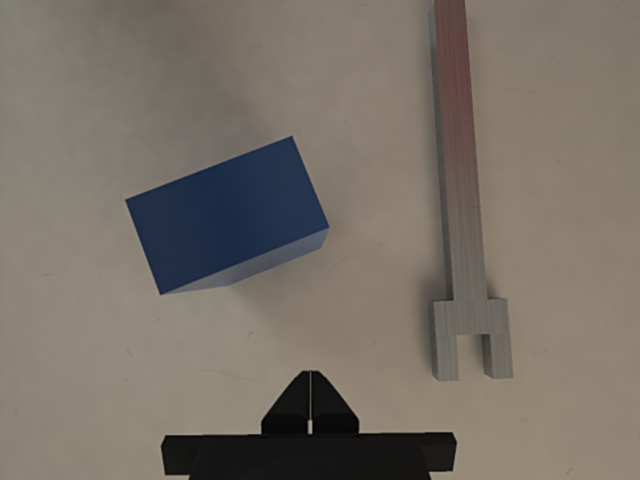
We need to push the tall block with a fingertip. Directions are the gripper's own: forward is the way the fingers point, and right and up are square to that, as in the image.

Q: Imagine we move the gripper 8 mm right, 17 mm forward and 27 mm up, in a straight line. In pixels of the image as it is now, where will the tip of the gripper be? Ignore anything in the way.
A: [325, 309]

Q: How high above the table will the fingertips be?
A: 34 mm

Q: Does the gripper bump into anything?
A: No
